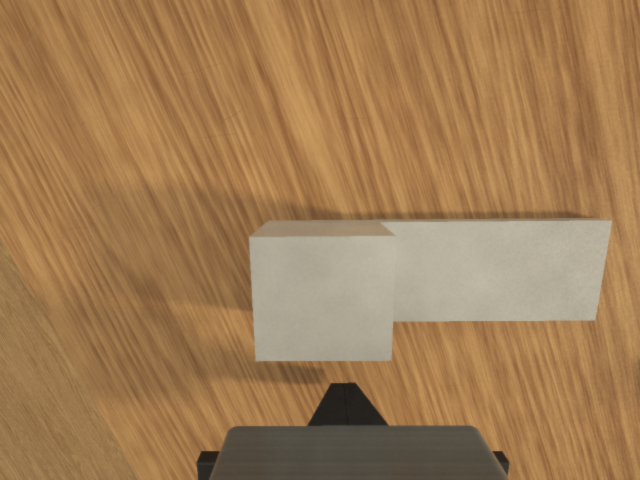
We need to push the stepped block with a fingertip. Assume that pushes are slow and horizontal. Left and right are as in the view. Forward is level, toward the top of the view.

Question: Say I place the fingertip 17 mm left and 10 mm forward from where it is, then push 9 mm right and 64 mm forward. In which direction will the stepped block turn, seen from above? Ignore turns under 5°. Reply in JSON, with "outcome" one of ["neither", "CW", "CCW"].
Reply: {"outcome": "CW"}
